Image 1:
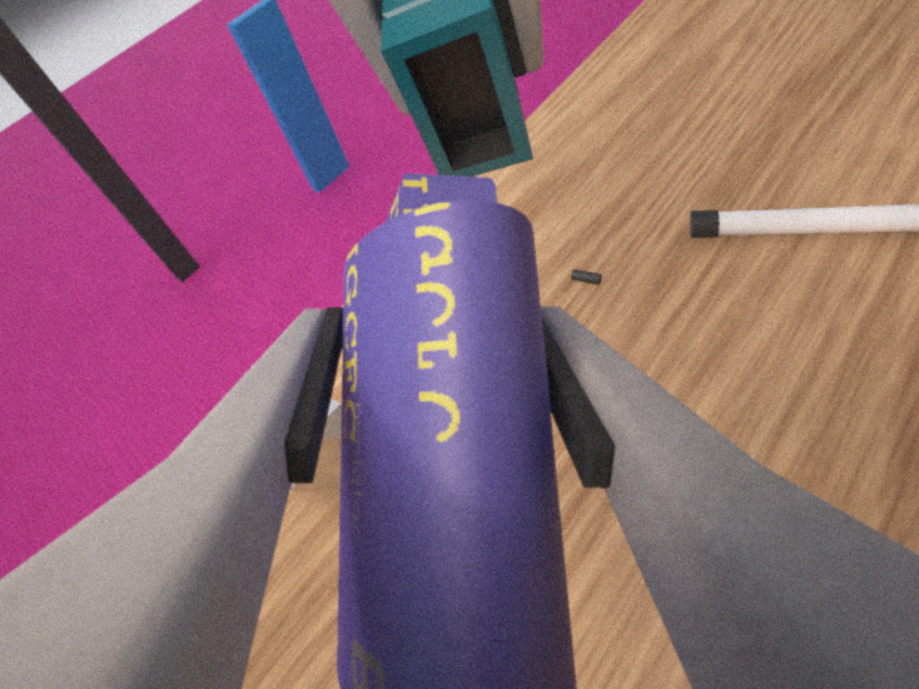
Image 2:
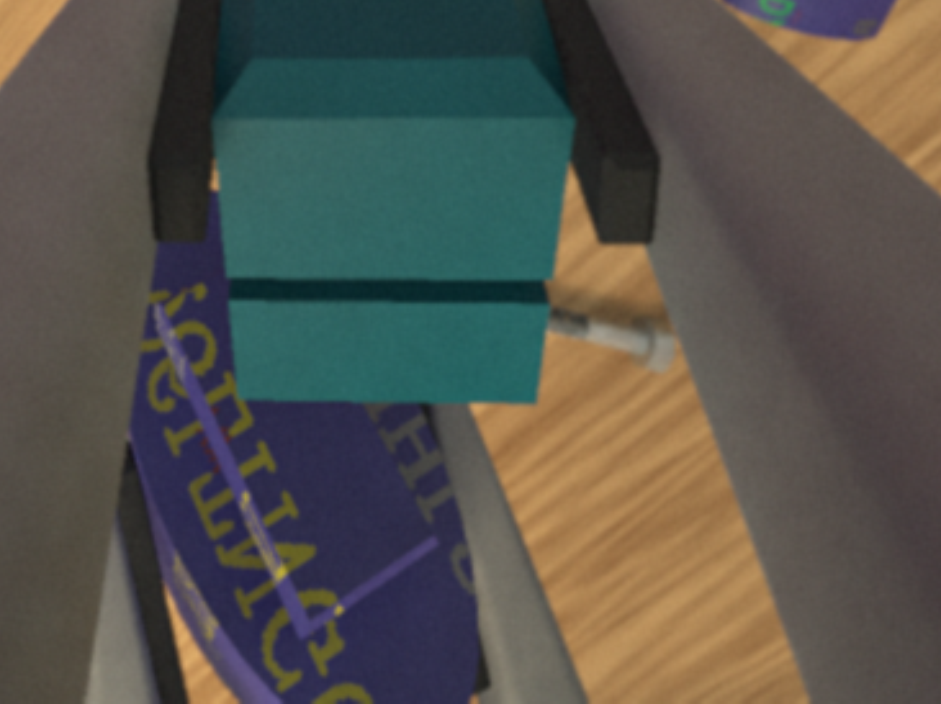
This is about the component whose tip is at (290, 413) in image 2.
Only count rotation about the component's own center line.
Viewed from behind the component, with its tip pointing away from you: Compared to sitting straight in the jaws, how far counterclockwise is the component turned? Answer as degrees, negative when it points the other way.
-10
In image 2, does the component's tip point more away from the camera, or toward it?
toward
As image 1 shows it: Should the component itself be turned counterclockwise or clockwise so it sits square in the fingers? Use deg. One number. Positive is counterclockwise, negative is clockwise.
10
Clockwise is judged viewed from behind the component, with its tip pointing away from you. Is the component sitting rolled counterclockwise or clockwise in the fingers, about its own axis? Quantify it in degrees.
clockwise, 10 degrees
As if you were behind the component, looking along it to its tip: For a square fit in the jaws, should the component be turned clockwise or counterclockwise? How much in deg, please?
counterclockwise, 10 degrees
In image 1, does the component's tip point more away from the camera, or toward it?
away
